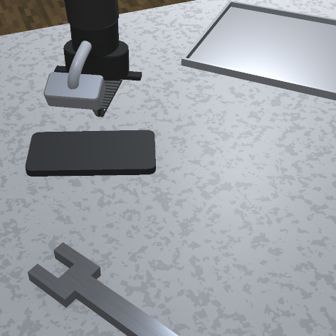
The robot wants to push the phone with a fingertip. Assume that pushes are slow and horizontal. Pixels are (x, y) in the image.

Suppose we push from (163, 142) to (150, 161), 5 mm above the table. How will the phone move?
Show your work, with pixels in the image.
In the image, it goes mostly down.
The center of mass is at (91, 152).
The push's line passes right of the center of mass.
Pushing down, right of the center of mass, turns it clockwise.
Answer: It slides, and turns clockwise by about 15° (seen from above).
